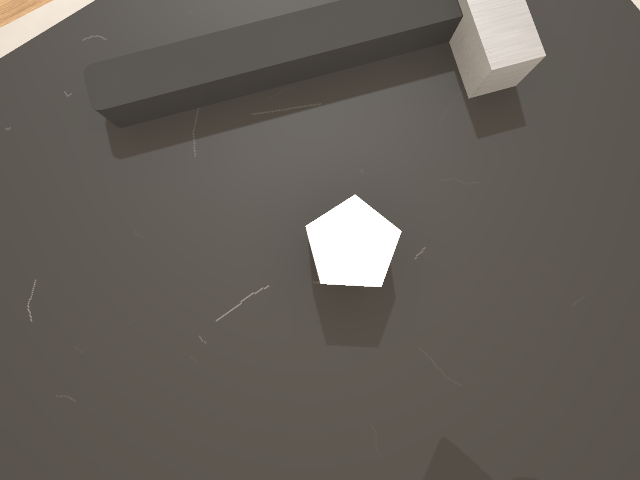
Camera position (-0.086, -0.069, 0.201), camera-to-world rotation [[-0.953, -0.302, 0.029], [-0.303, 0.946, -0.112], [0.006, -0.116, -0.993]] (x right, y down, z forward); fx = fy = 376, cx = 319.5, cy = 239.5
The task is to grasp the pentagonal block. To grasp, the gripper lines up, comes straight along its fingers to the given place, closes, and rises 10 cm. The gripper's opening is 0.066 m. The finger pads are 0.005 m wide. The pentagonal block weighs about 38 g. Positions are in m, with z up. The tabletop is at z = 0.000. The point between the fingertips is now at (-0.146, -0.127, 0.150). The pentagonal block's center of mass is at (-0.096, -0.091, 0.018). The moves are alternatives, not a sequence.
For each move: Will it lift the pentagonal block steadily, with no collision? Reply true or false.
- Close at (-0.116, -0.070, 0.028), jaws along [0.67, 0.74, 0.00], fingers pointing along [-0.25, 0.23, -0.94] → false
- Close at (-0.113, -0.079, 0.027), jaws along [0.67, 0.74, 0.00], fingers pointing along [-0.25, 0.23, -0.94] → false
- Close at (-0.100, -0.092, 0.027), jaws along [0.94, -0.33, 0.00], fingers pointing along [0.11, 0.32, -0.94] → true
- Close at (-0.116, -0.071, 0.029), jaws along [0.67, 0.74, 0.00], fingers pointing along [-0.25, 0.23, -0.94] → false
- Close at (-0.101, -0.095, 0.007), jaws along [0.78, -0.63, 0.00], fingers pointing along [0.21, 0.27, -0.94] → true
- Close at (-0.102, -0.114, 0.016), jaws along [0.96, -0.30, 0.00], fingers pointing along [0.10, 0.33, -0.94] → false
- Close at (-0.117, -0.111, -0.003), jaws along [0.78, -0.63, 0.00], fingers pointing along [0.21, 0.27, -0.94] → false
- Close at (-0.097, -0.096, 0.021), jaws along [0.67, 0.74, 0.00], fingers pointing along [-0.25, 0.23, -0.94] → true
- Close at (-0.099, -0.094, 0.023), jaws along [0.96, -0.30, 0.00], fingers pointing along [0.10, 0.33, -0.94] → true
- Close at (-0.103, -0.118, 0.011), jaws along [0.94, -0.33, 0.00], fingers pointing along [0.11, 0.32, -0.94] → false
